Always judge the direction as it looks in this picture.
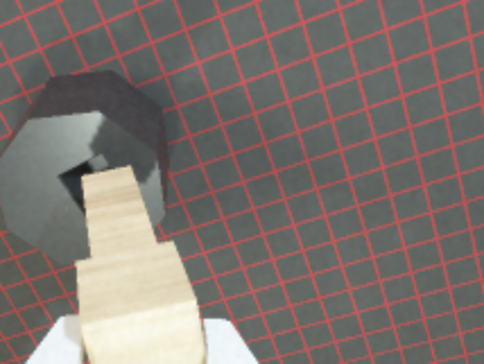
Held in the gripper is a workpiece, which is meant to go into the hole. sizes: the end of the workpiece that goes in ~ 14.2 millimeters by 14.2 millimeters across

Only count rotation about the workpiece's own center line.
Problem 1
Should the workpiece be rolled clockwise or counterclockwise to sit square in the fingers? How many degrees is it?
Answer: clockwise, 12°
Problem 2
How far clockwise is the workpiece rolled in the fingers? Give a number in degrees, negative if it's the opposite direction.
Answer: -12
